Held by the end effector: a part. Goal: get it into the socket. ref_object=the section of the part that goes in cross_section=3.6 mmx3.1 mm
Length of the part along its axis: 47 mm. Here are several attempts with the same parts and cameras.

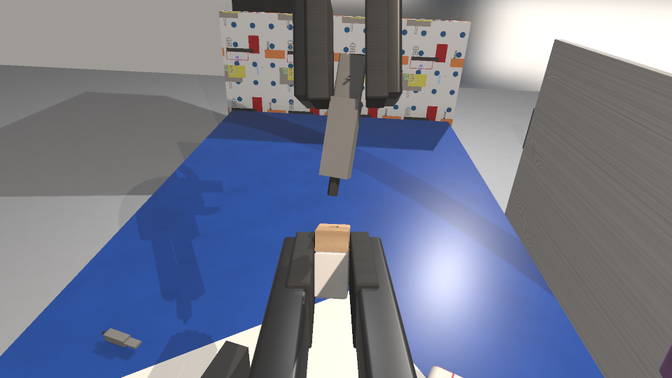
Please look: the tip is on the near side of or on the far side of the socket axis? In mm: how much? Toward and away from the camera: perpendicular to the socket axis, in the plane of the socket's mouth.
1.5 mm to the near side
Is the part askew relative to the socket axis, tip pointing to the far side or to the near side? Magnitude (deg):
1.8° to the far side
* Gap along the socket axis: 11.0 mm

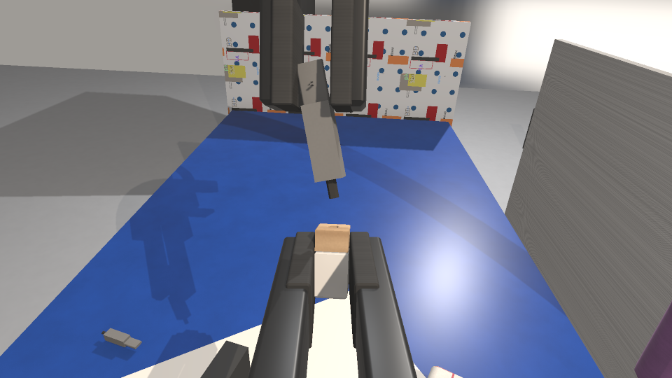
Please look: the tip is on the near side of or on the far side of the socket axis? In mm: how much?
0.0 mm
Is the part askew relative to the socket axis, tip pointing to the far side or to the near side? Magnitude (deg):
1.1° to the near side
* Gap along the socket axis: 10.0 mm

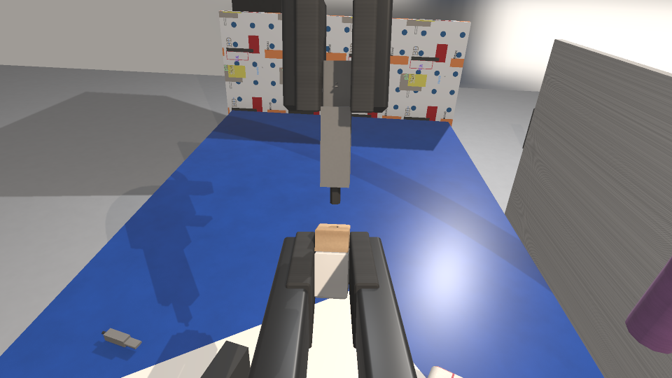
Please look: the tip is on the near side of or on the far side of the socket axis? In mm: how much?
1.1 mm to the near side
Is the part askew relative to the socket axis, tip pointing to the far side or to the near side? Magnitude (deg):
8.1° to the far side
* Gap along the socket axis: 8.3 mm

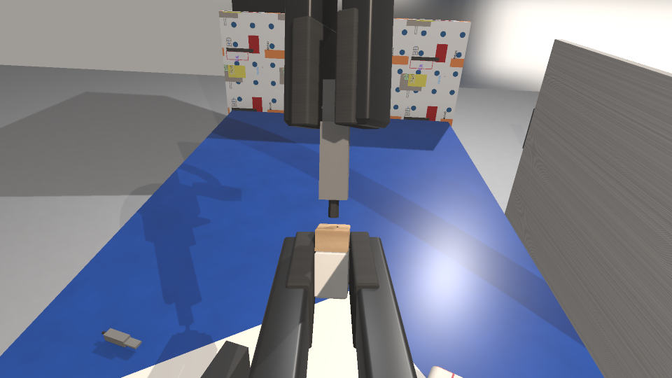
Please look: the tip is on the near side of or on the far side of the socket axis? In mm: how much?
0.0 mm
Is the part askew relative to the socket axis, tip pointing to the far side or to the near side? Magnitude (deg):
0.0°
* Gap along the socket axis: 3.2 mm

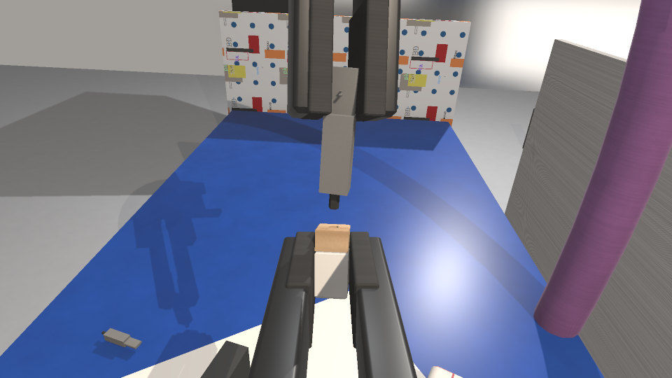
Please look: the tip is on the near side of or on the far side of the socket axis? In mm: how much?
0.1 mm to the near side
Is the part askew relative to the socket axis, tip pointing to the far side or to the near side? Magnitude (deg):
15.1° to the far side
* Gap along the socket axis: 6.6 mm

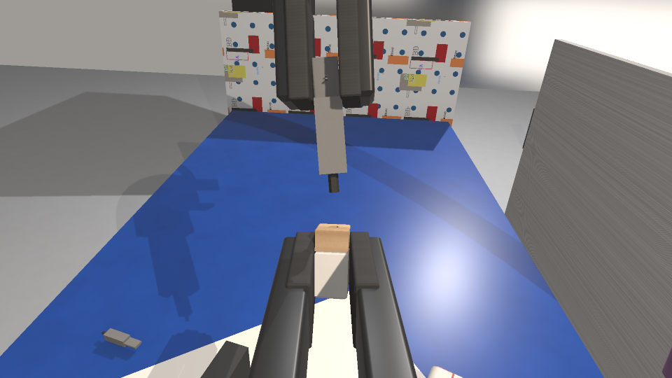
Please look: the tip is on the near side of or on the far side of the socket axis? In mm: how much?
2.1 mm to the far side
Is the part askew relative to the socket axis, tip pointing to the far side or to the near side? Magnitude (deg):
3.1° to the near side
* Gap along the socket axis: 11.7 mm

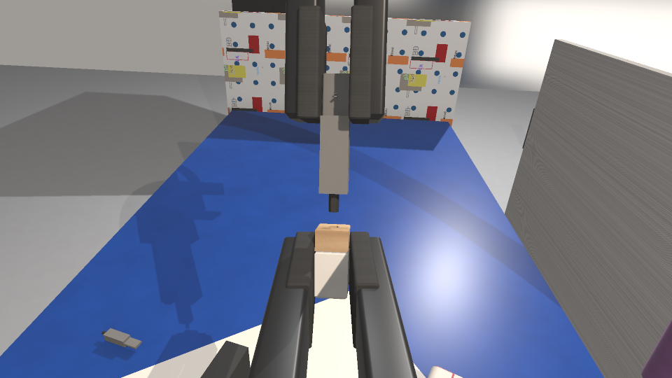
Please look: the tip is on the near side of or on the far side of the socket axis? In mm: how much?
0.0 mm
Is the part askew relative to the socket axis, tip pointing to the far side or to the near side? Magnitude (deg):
0.0°
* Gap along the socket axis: 5.2 mm

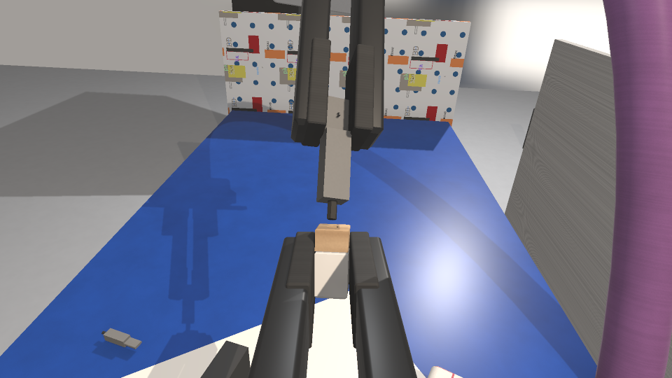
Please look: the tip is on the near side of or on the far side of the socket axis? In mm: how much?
0.8 mm to the far side
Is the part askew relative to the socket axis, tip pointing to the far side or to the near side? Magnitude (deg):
21.2° to the near side
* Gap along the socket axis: 2.4 mm
